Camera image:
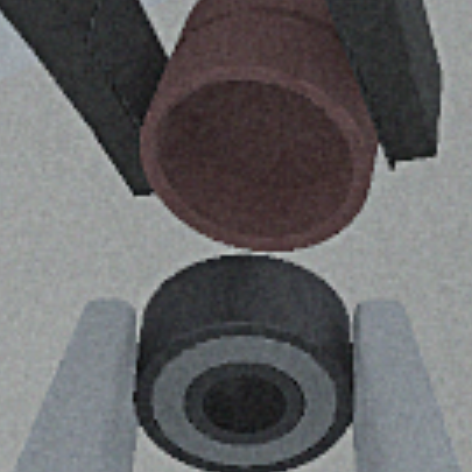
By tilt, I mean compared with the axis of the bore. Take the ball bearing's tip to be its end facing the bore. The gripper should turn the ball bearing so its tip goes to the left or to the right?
So the tip goes to the right.
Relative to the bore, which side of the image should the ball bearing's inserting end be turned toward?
Right
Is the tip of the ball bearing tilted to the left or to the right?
The tip is tilted to the left.
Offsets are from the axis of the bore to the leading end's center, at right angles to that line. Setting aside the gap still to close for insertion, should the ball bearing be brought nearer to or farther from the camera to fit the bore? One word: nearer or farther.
nearer
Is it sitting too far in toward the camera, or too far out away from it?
Too far out away from it
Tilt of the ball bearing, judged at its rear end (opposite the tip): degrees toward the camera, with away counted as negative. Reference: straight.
4°
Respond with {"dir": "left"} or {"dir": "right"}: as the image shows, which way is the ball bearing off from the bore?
{"dir": "right"}
